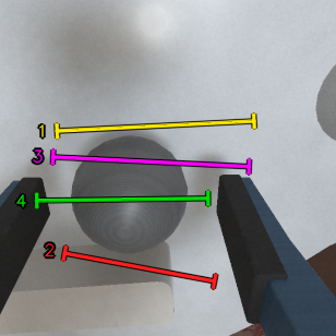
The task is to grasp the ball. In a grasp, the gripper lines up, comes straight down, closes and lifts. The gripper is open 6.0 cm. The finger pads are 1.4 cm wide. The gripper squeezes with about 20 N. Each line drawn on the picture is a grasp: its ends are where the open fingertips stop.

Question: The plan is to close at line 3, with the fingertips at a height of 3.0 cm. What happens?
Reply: It slips out as the fingers close.
